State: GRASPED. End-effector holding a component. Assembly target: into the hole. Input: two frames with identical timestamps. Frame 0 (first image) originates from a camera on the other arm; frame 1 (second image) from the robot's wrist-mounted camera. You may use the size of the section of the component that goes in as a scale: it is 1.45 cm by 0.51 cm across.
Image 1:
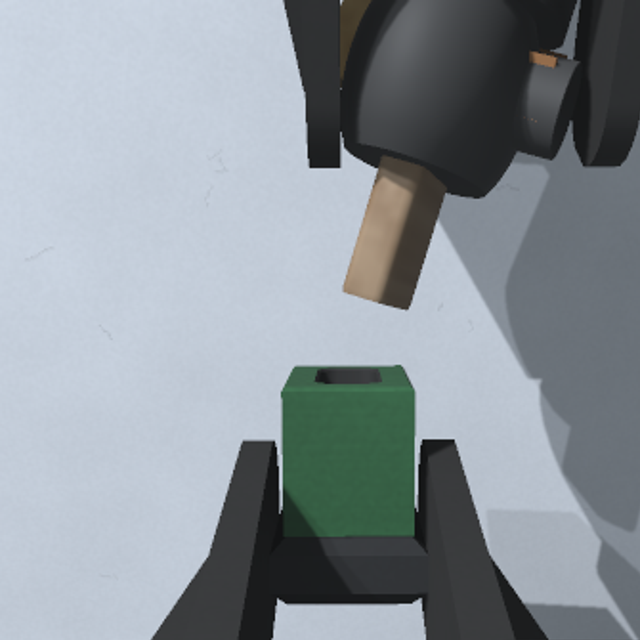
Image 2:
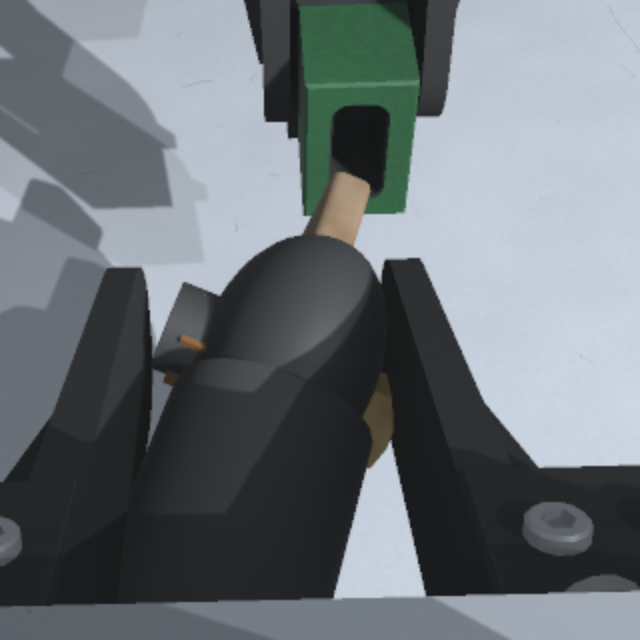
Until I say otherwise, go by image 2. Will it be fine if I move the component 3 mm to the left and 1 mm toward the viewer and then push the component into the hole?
Not yet. That move goes the wrong way. Tilt the component's rear end 17.1° to the right, pivoting on its tip. Twist it 17.0° anticlockwise, as seen from its rear end. Move the component 3 mm to the right and 1 mm toward the viewer. Then slide it straight in.

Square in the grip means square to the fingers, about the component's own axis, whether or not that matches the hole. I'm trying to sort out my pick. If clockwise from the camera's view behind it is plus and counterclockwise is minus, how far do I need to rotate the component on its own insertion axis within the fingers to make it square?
-16.8°

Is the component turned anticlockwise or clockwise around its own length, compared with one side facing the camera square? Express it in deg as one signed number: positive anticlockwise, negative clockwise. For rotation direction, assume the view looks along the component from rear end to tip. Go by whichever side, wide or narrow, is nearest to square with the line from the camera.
-6.4
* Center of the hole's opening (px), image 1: [348, 375]
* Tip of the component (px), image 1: [376, 301]
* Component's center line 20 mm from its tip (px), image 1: [428, 130]
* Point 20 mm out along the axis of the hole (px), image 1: [347, 198]
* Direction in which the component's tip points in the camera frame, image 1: [-0.29, 0.94, 0.17]
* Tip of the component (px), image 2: [336, 210]
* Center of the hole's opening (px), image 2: [358, 154]
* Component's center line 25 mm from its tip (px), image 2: [284, 367]
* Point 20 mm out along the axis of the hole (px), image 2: [371, 271]
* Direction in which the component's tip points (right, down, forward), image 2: [0.28, -0.75, 0.59]
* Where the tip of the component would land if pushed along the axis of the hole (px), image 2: [332, 164]
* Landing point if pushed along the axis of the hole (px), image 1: [376, 373]

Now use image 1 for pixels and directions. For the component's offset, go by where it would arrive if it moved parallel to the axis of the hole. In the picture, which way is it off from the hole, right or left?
right

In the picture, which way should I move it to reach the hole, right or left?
left
